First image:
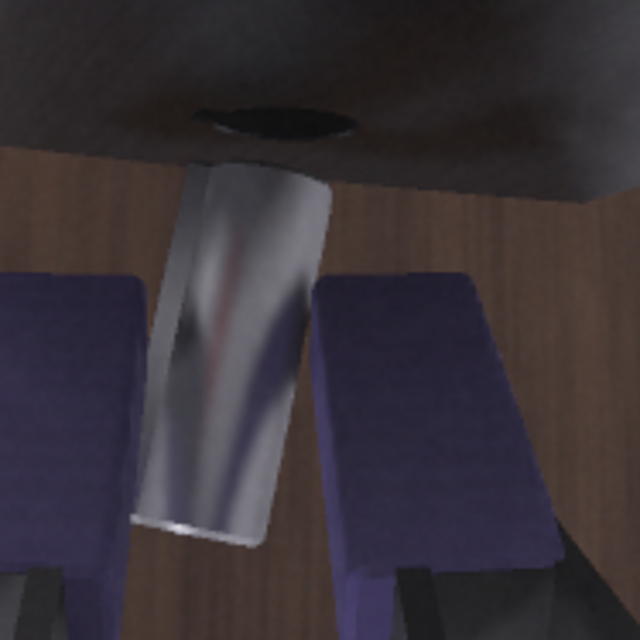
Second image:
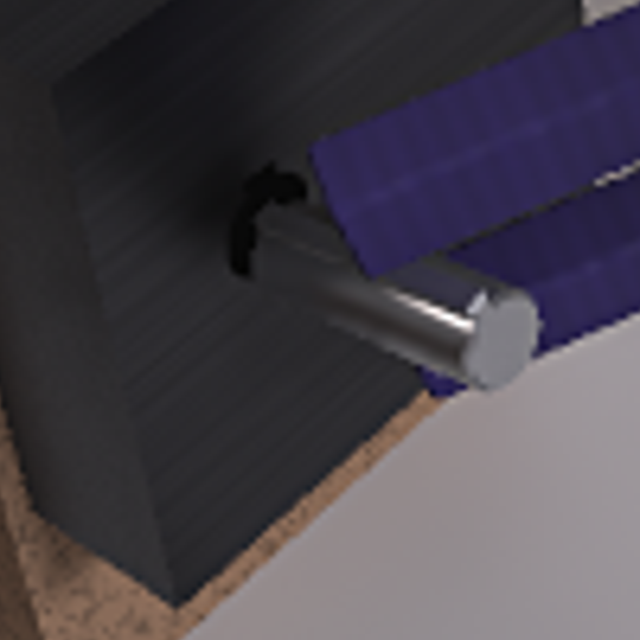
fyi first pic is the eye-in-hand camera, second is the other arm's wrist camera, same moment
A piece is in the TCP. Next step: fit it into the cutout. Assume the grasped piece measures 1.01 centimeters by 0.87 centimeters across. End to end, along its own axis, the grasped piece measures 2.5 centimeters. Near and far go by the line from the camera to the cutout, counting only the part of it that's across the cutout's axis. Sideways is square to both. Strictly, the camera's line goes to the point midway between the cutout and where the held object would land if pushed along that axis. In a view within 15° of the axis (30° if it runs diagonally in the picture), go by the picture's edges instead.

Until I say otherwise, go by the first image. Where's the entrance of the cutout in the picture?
(285, 124)
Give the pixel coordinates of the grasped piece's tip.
(272, 176)
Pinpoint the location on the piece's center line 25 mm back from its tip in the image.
(198, 530)
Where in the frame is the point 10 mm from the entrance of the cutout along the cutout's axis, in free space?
(280, 267)
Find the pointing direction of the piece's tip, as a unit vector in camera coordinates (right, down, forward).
[0.20, -0.91, 0.38]
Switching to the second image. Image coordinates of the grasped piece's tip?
(286, 248)
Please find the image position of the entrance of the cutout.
(269, 226)
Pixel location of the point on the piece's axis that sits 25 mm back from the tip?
(503, 341)
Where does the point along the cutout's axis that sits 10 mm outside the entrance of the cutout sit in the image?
(355, 274)
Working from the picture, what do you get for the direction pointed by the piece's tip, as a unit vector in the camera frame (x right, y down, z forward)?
[-0.78, -0.27, 0.57]
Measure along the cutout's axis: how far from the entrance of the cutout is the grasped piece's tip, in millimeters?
3 mm
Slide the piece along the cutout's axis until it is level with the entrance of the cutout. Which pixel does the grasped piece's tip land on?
(258, 232)
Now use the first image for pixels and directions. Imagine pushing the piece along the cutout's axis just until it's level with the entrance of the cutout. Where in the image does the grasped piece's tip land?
(274, 128)
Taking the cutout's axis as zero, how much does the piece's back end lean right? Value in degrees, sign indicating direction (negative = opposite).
-9
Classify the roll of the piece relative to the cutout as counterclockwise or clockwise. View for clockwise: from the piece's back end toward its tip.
Counterclockwise
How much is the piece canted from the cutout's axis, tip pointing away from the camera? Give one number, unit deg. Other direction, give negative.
3
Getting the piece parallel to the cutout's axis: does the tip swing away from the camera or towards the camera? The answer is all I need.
Towards
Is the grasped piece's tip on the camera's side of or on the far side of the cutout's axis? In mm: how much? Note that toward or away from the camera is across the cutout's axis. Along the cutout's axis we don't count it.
Far side, 1 mm
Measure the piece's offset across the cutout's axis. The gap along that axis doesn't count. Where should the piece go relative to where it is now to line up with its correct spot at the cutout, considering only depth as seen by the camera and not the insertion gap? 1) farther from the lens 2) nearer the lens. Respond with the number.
2
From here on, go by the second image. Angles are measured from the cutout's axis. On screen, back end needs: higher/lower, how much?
Lower, 5°
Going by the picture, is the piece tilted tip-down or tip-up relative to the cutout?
tip-down
